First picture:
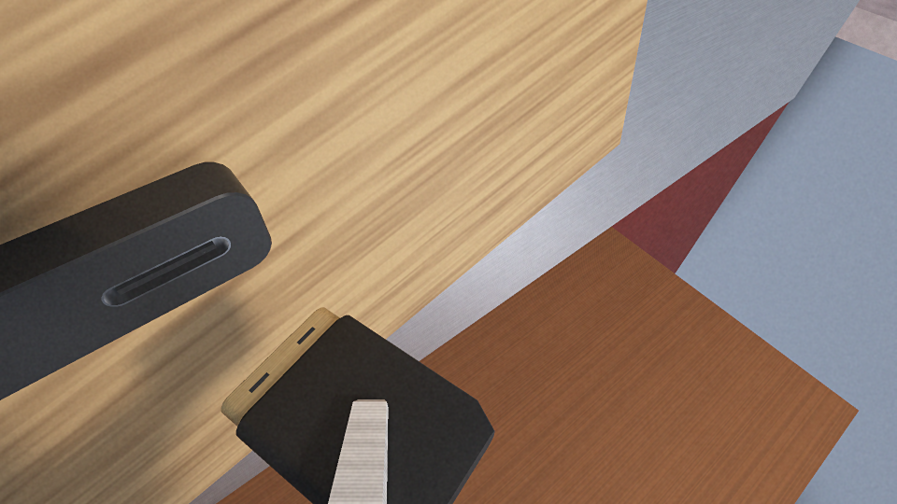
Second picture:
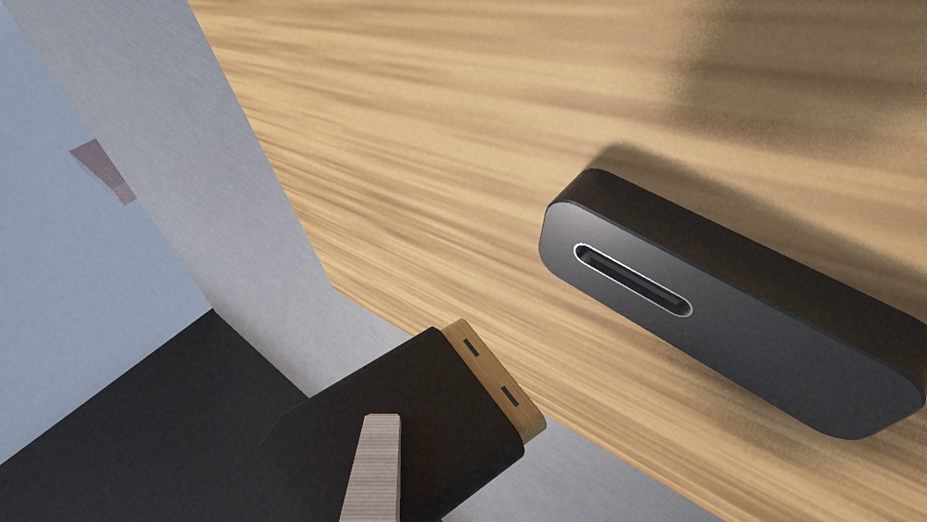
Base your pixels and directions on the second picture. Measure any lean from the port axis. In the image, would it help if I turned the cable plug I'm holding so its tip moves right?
No
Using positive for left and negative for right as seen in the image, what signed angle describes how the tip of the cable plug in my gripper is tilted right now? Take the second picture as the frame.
-16°
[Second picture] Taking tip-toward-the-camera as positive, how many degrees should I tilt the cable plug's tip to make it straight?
-4 degrees
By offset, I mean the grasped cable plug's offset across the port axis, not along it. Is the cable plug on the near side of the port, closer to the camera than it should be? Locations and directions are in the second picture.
No
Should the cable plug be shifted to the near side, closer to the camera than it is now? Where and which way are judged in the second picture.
Yes
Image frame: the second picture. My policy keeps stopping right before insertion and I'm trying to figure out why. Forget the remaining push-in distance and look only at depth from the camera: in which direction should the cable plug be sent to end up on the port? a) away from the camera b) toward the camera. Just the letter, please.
b
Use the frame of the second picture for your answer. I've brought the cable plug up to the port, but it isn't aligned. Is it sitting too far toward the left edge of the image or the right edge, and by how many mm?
The left edge, 10.2 mm
